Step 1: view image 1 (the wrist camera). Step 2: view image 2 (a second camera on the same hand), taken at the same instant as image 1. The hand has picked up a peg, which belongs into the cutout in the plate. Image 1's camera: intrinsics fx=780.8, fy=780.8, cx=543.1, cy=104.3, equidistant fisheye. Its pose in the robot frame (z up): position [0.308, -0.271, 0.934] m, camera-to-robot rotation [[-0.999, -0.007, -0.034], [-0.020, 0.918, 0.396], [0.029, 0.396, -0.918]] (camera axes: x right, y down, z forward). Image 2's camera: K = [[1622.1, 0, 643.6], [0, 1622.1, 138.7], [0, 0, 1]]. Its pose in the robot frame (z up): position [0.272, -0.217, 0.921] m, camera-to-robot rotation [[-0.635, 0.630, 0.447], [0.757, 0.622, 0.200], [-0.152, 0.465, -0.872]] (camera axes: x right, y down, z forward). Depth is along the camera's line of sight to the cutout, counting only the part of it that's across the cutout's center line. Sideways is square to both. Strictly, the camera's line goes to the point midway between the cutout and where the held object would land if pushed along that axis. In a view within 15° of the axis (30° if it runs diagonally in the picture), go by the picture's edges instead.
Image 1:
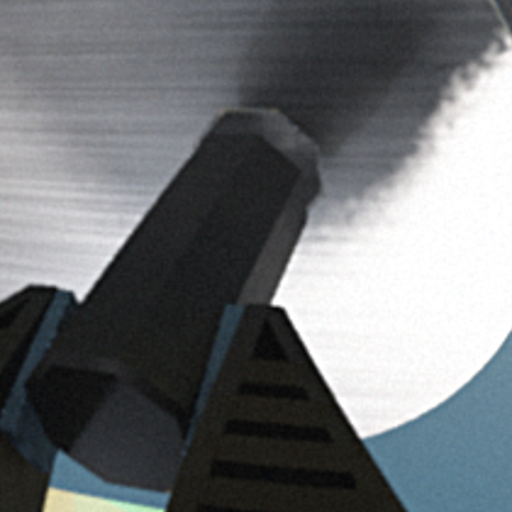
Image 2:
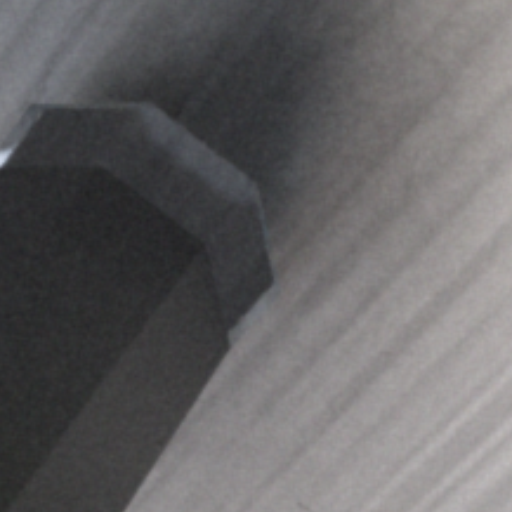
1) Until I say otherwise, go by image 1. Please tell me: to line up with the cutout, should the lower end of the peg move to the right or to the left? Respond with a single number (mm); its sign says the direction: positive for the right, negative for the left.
0.0
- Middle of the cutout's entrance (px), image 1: [257, 170]
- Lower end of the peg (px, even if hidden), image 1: [245, 189]
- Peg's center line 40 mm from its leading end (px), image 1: [135, 382]
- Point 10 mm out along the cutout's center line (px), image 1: [237, 204]
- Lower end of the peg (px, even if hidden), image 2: [87, 286]
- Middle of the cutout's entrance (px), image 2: [127, 238]
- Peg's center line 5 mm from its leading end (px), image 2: [50, 331]
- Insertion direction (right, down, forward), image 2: [0.15, -0.47, 0.87]
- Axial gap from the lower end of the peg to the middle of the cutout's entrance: 5.9 mm
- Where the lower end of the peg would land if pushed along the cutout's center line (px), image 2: [127, 238]
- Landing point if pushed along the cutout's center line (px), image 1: [257, 170]
